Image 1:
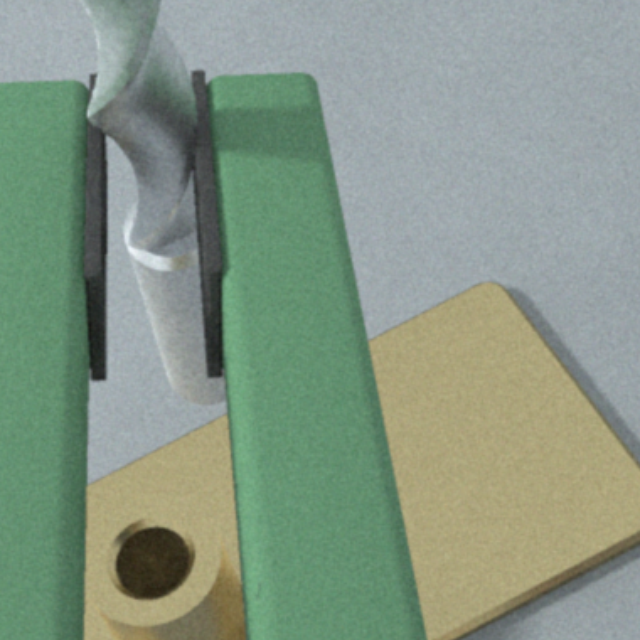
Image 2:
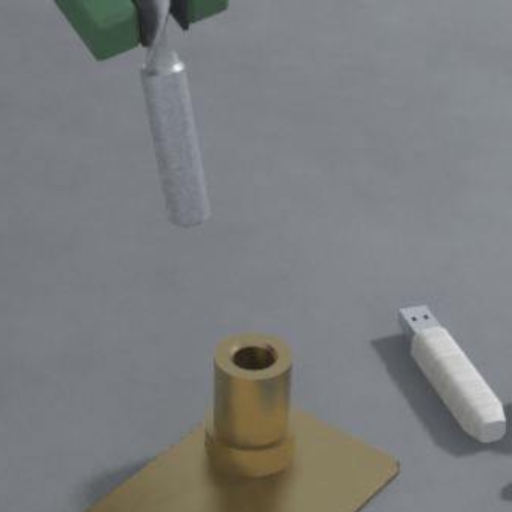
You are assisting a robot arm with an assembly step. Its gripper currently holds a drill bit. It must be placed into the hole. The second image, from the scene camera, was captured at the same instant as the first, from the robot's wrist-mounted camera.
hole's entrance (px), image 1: (150, 558)
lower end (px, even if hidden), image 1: (208, 369)
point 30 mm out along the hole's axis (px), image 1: (88, 437)
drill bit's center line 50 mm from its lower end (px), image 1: (147, 130)
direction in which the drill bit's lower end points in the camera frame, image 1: [0.15, 0.50, 0.85]
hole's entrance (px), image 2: (253, 355)
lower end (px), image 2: (189, 219)
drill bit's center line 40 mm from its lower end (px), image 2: (155, 32)
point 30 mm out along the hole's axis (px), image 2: (256, 245)
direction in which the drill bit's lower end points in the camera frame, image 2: [0.11, 0.85, 0.52]
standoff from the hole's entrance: 40.5 mm
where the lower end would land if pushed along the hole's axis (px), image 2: (190, 374)
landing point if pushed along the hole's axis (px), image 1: (277, 544)
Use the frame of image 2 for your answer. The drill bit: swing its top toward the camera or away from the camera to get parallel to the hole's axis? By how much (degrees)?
toward, 6°
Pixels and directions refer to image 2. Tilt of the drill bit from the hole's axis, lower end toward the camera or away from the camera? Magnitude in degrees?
toward, 6°
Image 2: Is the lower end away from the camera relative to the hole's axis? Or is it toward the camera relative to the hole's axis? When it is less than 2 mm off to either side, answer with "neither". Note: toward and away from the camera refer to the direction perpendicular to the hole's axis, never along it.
toward
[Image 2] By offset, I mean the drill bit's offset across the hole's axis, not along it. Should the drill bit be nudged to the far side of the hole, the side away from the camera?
Yes
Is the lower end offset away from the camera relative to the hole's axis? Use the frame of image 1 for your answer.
no
